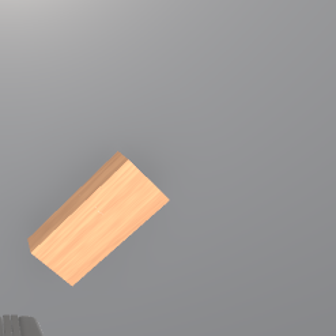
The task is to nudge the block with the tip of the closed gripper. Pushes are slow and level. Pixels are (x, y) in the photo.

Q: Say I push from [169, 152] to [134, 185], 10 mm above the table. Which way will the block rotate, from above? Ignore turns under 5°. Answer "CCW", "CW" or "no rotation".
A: no rotation
